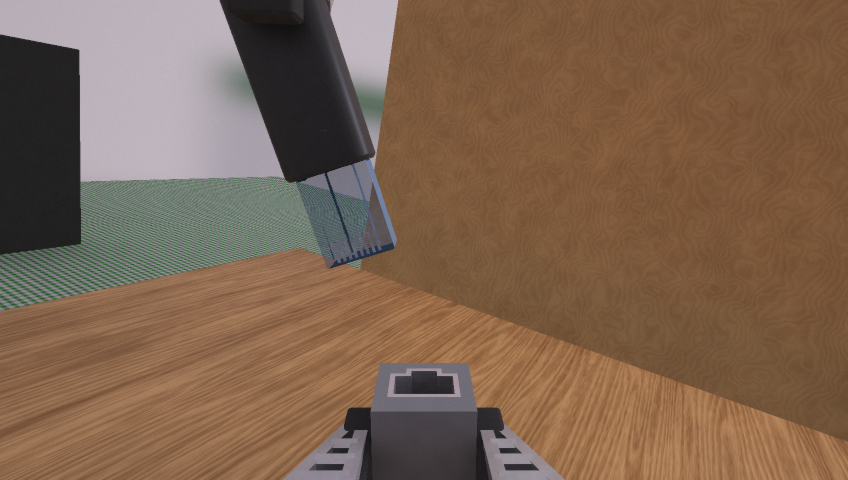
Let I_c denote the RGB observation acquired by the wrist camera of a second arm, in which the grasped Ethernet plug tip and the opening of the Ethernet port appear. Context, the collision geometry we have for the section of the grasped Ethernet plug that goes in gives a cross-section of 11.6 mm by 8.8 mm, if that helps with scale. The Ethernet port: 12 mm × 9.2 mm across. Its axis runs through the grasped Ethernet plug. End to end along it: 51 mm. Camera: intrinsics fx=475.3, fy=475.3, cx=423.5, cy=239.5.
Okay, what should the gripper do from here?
Swing the grasped Ethernet plug's rear end 17.3° right and 2.5° closer to the camera, pivoting on its tip. Move the grasped Ethernet plug 10.8 mm right and 9.0 mm farther from the camera. Then guide it straight in.
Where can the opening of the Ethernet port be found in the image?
(424, 384)
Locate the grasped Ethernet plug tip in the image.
(363, 254)
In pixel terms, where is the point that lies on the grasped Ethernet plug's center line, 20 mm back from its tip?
(323, 139)
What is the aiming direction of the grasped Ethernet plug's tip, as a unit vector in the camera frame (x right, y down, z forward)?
[0.30, 0.94, 0.18]
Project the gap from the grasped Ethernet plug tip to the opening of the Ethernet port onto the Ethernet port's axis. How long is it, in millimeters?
29.6 mm
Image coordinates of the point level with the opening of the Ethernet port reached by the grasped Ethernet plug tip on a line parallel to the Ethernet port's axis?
(368, 411)
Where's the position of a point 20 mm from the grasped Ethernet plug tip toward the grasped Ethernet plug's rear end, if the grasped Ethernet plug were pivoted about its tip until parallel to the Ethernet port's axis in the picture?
(360, 133)
